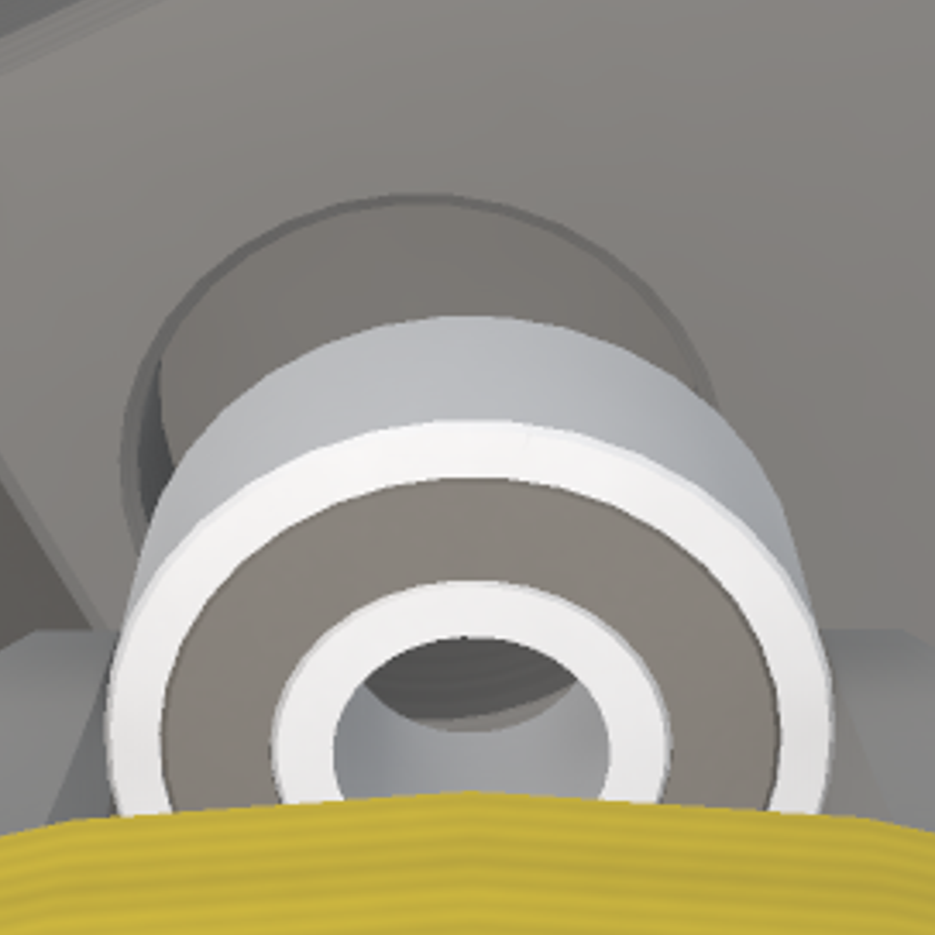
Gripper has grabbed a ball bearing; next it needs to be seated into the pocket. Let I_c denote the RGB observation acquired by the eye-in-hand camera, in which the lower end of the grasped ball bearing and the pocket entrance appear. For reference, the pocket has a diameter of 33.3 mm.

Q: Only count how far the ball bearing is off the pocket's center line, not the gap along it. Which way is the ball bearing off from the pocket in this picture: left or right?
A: right

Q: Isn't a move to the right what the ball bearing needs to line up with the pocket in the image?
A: No

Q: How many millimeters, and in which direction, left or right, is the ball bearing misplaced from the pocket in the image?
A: 2.6 mm, right

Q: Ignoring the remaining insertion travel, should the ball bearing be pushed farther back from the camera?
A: Yes.

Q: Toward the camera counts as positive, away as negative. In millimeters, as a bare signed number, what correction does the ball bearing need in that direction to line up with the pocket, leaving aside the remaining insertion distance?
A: -2.9
